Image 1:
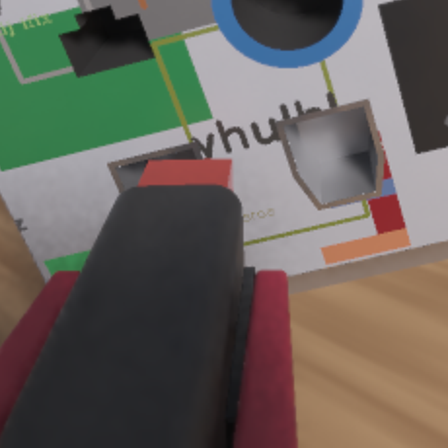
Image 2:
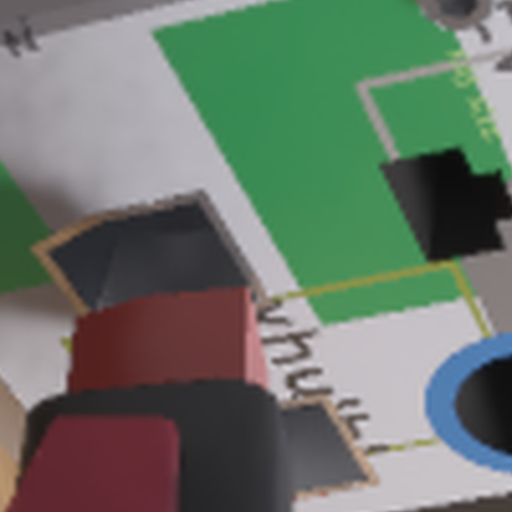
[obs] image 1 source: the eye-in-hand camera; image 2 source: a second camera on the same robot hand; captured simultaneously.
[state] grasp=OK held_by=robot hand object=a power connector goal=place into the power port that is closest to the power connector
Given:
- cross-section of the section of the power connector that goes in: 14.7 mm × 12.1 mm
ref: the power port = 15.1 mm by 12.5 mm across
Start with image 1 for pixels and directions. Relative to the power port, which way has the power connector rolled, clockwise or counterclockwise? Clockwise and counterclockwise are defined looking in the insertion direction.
Clockwise

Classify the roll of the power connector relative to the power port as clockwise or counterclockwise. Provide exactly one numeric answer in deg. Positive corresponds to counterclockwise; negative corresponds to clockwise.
-15

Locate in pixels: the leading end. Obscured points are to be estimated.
[193, 204]

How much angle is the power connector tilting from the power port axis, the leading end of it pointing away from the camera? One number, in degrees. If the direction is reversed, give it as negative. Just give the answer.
7

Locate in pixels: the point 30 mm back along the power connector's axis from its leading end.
[149, 370]

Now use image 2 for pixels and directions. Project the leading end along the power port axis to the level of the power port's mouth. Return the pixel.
[182, 303]

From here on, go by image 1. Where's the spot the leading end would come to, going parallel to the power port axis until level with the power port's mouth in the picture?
[197, 186]

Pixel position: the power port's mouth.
[170, 197]

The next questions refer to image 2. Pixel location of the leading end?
[173, 339]

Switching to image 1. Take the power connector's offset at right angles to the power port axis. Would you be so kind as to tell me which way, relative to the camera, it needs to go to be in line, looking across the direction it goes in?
Away from the camera

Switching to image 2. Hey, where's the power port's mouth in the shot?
[149, 268]

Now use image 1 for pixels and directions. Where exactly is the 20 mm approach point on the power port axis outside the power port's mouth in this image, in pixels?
[135, 301]

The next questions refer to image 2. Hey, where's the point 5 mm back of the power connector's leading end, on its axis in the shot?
[169, 384]

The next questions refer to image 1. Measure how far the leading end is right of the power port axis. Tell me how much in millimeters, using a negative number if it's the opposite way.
3.6

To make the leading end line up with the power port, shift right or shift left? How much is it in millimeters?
Left, 3.6 mm

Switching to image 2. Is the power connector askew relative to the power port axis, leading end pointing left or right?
Left

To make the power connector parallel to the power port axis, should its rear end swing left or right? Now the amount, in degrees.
Left, 7°
